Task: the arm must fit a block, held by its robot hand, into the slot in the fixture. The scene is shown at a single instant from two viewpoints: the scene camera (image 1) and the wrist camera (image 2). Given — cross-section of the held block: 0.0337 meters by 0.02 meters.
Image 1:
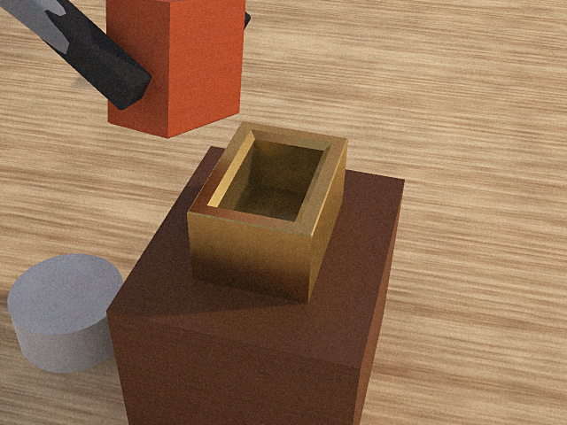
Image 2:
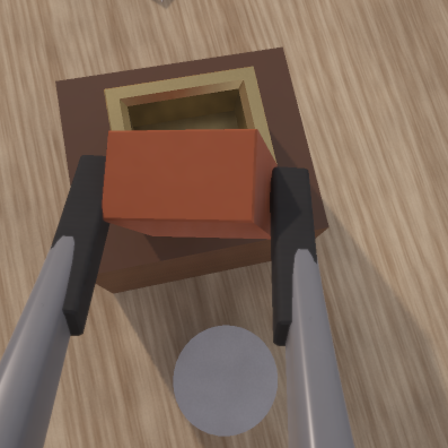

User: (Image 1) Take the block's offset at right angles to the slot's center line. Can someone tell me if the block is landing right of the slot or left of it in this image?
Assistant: It's landing left of it.
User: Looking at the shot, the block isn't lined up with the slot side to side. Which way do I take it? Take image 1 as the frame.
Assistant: Right
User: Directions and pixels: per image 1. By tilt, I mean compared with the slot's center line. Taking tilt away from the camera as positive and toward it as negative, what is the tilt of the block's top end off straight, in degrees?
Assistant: +16°
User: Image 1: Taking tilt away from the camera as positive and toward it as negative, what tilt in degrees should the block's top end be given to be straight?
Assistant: -16°
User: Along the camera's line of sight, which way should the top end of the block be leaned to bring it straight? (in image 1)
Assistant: Toward the camera
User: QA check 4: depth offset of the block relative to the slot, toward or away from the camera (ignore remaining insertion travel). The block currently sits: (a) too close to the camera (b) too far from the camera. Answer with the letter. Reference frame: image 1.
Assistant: b
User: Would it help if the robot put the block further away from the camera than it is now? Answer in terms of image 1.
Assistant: No
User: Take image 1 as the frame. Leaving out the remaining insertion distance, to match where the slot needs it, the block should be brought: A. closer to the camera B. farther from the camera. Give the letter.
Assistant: A
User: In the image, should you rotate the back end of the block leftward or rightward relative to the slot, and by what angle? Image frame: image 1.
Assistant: Leftward, 5°
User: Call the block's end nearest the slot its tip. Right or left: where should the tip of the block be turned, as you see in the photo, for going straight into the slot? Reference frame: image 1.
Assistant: right
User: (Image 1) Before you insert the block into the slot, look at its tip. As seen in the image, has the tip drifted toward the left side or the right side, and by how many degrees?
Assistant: The left side, 5 degrees
